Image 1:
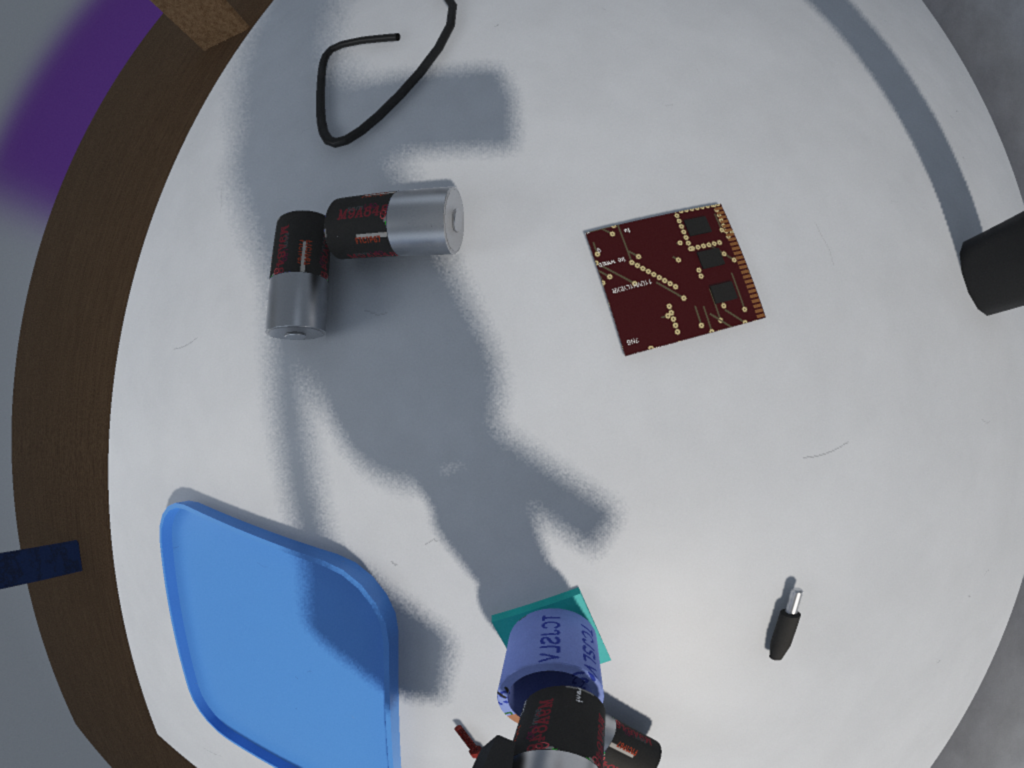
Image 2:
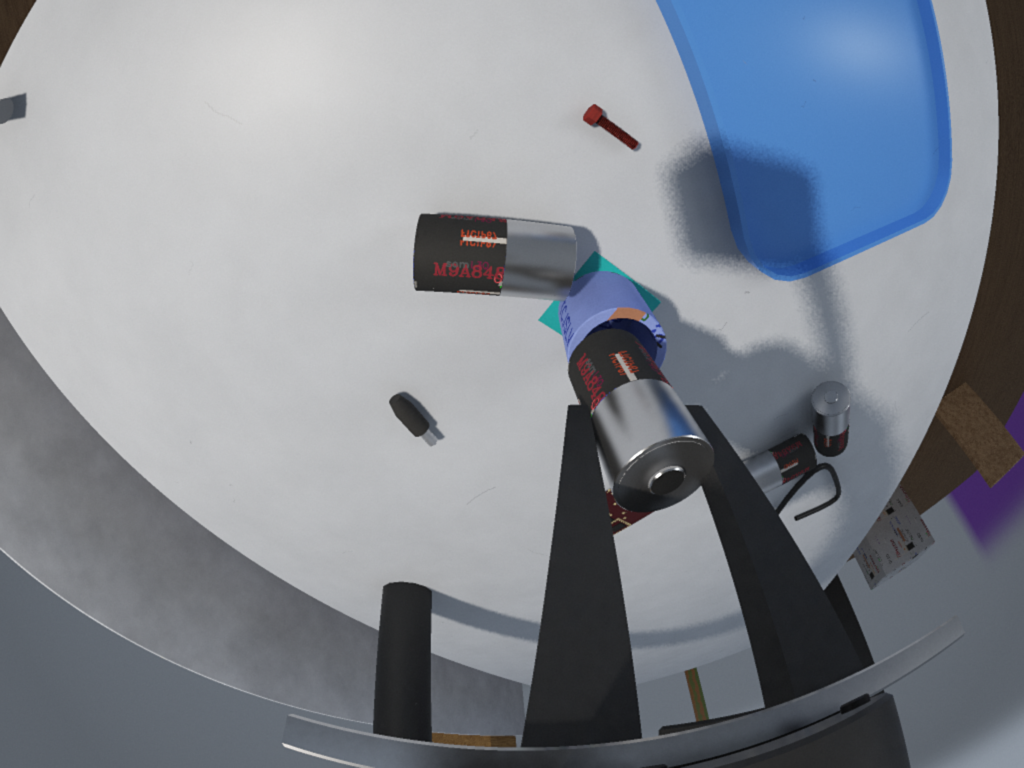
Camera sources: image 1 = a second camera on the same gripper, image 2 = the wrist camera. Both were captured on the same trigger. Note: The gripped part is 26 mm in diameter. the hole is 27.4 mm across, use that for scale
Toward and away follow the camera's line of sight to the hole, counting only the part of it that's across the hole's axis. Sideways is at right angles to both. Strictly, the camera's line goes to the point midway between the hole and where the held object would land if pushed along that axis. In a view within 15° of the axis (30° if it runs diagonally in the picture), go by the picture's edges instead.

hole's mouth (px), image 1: (550, 700)
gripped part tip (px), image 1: (564, 713)
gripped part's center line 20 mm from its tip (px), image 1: (555, 757)
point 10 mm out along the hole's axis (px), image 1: (548, 720)
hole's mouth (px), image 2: (618, 354)
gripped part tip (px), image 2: (606, 363)
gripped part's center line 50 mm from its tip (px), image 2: (665, 478)
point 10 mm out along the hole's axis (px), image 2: (625, 371)
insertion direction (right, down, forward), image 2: [0.00, -0.59, 0.81]
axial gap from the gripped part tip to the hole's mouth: 4.6 mm
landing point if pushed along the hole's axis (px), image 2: (603, 356)
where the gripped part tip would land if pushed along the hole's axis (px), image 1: (564, 704)

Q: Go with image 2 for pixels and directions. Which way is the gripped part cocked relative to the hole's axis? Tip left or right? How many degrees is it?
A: left, 6°

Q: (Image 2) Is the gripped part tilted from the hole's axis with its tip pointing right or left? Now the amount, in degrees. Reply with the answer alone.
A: left, 6°

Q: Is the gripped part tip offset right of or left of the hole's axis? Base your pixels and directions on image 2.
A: left

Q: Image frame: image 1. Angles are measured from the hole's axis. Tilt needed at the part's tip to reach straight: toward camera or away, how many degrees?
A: Toward, 2°

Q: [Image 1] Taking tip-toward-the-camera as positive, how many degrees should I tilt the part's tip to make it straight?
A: 2 degrees
